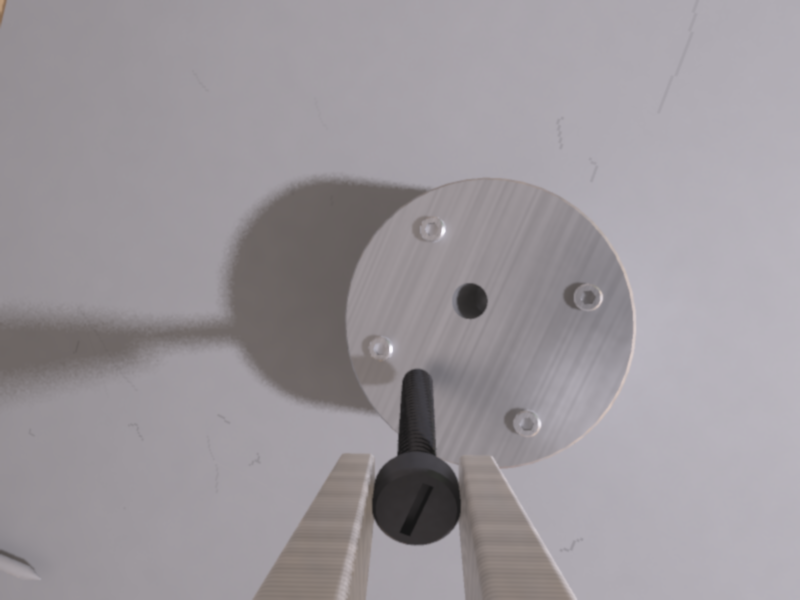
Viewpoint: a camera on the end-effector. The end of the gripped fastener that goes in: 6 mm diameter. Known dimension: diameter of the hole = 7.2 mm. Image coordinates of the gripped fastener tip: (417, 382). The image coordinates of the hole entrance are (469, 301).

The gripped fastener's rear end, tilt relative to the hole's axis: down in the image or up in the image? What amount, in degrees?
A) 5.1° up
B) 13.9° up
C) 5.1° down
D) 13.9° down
D
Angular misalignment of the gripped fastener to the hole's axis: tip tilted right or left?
left
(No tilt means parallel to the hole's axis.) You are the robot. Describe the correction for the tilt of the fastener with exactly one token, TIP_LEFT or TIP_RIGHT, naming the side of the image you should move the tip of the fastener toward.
TIP_RIGHT
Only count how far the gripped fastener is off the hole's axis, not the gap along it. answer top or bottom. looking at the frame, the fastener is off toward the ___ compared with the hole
bottom
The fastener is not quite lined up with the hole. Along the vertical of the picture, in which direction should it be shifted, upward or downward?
Upward
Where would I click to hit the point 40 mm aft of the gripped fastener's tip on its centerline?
(416, 507)
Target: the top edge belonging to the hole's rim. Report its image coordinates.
(469, 282)
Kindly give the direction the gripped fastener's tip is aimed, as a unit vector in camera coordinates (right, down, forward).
[0.03, -0.26, 0.96]
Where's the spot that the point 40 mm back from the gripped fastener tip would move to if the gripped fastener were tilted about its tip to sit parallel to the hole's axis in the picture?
(332, 430)
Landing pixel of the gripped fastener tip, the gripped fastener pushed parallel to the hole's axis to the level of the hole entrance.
(426, 377)
